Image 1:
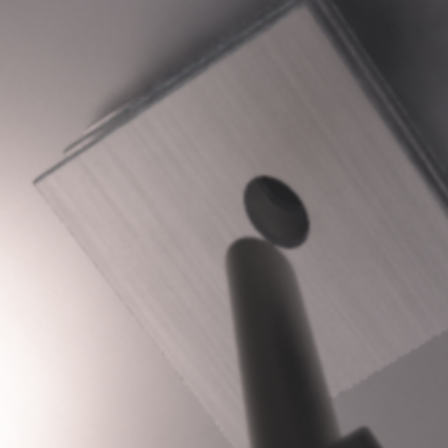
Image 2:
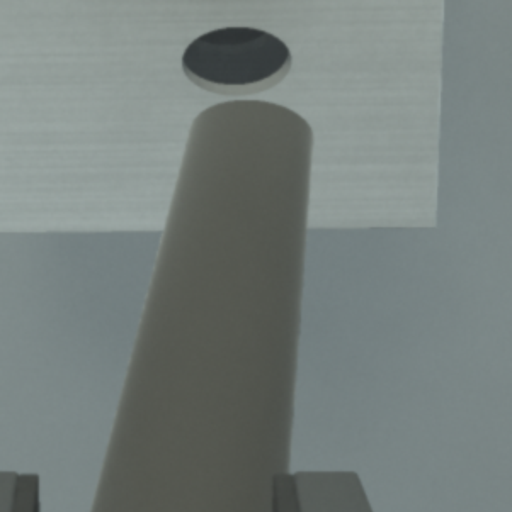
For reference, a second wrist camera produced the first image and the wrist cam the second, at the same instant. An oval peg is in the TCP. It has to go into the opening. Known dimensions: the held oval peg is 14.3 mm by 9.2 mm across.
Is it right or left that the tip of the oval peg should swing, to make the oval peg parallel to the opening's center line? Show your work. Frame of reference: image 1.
Tip at (262,276)
30 mm back along its center line: (284,379)
If it were straight, that would be at (241,369)
The difference has a component of 44.3 px right
At about 8.18 px/mm, that's 44.3 / 8.18 = 5.4 mm
Its rear end leans asin(5.4 / 30) = 10° that way, so its tip points left
So: right
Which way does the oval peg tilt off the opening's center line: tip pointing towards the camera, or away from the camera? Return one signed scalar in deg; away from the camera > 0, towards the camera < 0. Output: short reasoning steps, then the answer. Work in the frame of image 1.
Tip at (262,276)
30 mm back along its center line: (284,379)
If it were straight, that would be at (241,369)
The difference has a component of 2.8 px away from the camera
At about 7.49 px/mm, that's 2.8 / 7.49 = 0.4 mm
Its rear end leans asin(0.4 / 30) = 1° that way, so its tip points towards the camera
So: -1
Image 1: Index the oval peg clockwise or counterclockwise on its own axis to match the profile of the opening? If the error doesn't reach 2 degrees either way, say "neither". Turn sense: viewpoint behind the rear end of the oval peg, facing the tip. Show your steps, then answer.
Across its tip, its midline runs from (236,293) to (287,259)
Matched to the opening, that would run from (237,293) to (287,259)
So it's rolled about 1° clockwise
So: neither
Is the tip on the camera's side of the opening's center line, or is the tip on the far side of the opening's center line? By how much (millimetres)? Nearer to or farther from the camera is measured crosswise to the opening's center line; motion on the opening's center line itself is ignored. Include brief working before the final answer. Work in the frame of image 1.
Image 1: tip at (262,276), opening at (276,212)
Image 2: tip at (251,136), opening at (236,61)
Let g be the gap along the axis, d the offset away from image 1's camera, and s the offset to the right in image 1
s ≈ 0.0 mm
In image 1 it looks 9.6 mm out along the axis: 0.33 g + 0.94 d = 9.6
In image 2 it looks 8.7 mm out along the axis: 0.3 g - 0.8 d + 0.52 s = 8.7
Solving: g = 29.0 mm, d = 0.0 mm
So: 0.0 mm
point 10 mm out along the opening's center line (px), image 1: (272,232)
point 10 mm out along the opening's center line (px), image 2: (241,84)
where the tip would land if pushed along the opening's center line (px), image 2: (236,61)
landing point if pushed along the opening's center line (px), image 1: (276,212)
